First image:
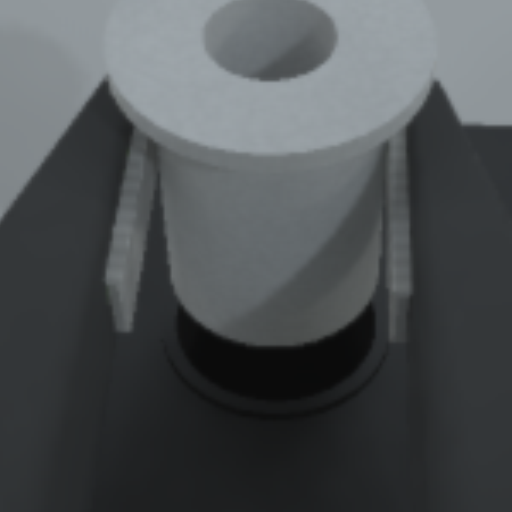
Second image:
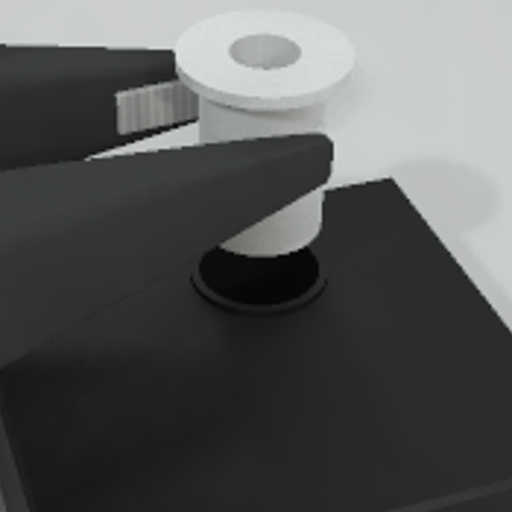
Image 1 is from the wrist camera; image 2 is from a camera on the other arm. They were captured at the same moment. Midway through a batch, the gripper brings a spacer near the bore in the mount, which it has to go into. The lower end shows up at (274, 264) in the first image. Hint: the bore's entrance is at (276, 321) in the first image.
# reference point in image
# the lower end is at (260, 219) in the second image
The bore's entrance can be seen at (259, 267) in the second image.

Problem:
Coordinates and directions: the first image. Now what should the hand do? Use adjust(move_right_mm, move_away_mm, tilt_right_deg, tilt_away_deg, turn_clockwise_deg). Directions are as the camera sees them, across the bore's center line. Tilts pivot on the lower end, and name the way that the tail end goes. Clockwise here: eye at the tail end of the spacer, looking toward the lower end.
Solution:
adjust(0.0, 0.1, 0, 0, 0)

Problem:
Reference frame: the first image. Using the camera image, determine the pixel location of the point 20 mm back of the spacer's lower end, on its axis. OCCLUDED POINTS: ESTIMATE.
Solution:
(271, 123)

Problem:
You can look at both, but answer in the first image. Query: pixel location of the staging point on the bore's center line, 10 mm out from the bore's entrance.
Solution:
(274, 262)

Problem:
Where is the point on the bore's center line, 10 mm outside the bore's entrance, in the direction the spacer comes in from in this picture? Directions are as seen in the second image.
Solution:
(260, 217)

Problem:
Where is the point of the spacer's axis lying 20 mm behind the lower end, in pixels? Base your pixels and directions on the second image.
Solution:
(263, 111)

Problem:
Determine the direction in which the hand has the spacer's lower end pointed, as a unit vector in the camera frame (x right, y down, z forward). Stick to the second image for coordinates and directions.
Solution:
[-0.03, 0.79, 0.62]

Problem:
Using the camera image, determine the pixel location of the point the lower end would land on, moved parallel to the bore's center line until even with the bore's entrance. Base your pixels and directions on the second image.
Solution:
(259, 267)

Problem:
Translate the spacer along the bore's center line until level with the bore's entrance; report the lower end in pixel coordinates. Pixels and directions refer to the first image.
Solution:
(276, 321)
